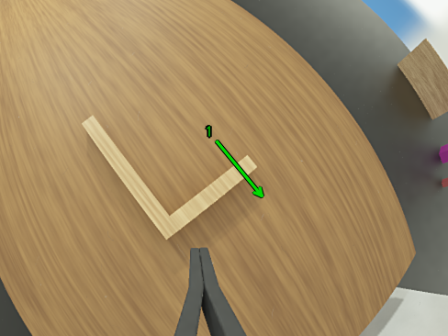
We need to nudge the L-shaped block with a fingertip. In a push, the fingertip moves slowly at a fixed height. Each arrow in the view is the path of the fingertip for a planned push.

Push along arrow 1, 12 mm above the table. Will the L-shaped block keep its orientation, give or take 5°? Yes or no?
No
